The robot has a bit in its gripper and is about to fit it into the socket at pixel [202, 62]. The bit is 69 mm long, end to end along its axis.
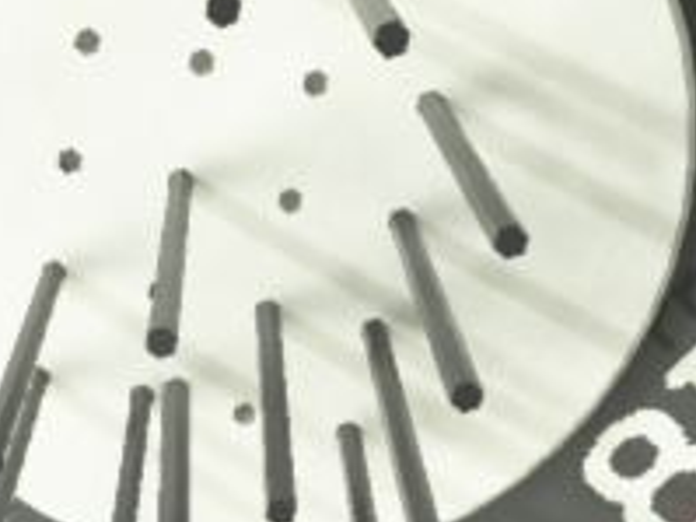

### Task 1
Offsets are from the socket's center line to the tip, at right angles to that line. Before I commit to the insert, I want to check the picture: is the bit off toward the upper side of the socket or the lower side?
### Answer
It's off toward the lower side in the picture.
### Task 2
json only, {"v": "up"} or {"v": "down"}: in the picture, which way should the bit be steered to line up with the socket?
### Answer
{"v": "up"}
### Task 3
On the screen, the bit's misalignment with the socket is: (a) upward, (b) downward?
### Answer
(b) downward
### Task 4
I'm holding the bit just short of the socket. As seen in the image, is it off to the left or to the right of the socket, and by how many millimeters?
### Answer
To the left, 1.6 mm
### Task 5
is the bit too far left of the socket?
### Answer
yes
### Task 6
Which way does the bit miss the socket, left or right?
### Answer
left
